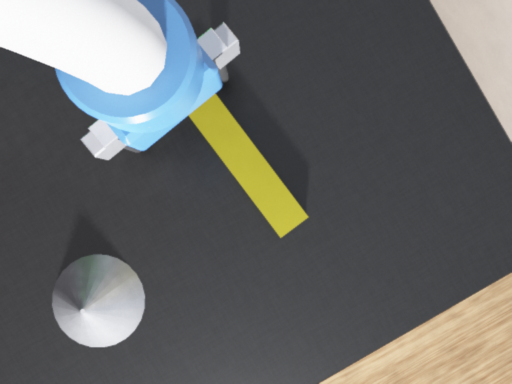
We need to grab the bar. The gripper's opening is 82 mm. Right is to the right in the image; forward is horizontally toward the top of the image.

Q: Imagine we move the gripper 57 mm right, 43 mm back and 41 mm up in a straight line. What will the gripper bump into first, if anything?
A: Nothing
